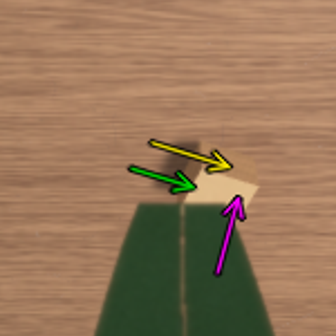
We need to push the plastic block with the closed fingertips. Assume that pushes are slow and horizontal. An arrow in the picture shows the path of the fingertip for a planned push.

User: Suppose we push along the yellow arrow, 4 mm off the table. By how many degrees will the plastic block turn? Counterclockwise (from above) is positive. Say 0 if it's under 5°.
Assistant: -51
